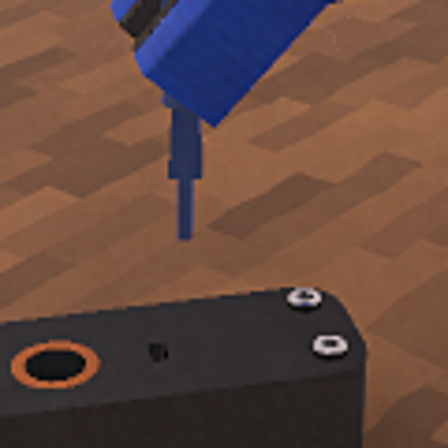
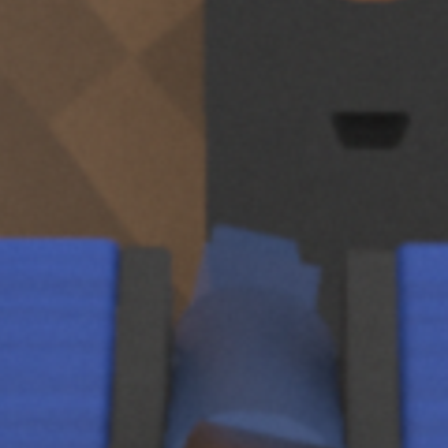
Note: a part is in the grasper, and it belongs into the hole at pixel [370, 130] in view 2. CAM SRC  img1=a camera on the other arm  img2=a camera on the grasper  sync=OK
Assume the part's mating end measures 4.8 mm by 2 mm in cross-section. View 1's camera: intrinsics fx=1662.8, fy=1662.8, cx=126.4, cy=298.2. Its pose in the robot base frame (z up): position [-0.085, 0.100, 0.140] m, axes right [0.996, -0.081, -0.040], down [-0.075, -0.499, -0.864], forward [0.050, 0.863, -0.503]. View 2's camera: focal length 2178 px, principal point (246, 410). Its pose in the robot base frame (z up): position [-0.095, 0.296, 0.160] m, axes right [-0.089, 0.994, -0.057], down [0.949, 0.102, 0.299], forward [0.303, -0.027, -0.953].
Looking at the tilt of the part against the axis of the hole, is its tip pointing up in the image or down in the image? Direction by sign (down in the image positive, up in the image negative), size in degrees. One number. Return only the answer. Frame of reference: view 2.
-2.3
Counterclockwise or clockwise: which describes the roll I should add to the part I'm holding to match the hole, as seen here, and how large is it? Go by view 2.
Counterclockwise, 13.2°.
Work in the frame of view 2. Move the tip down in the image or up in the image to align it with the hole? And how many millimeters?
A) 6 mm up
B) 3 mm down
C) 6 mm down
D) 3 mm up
D
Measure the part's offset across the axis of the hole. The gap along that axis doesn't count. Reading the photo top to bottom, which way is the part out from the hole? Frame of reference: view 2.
Toward the bottom
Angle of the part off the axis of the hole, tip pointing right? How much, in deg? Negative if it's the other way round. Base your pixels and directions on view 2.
-3.3
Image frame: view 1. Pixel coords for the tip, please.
(185, 234)
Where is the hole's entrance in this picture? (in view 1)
(158, 352)
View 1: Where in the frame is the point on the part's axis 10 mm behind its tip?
(185, 163)
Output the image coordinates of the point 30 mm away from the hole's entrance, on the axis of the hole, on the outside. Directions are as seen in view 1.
(151, 159)
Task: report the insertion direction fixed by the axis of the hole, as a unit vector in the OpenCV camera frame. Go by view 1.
[0.04, 0.86, 0.50]
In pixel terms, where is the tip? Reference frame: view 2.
(253, 248)
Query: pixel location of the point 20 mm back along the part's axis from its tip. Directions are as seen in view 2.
(254, 356)
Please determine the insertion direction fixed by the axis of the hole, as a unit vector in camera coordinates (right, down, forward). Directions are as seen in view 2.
[0.06, -0.30, 0.95]
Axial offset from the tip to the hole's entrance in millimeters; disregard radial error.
22 mm
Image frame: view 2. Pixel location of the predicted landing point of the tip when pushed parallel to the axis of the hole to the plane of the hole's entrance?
(270, 174)
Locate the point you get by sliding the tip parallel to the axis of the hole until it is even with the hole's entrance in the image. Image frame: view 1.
(189, 374)
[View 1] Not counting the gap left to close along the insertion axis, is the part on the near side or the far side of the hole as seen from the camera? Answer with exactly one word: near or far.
near
